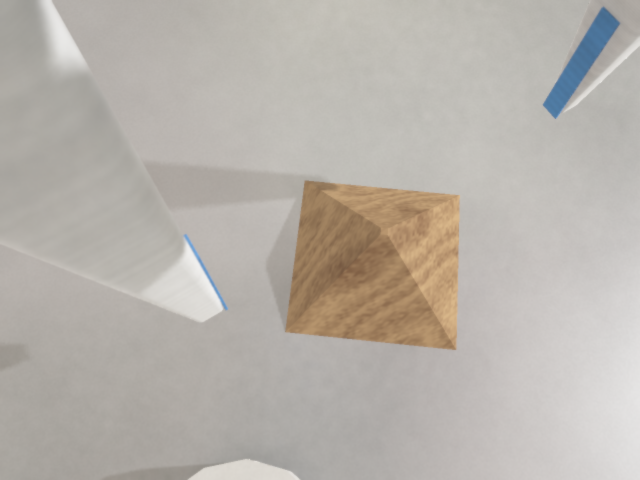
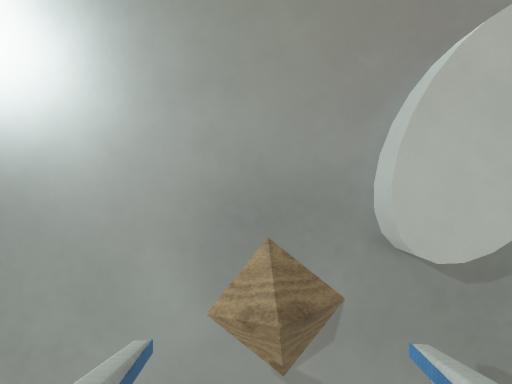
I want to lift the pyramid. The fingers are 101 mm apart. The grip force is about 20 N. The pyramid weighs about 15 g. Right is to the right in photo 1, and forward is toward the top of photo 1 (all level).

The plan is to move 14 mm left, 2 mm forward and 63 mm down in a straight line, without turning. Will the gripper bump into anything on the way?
Yes.
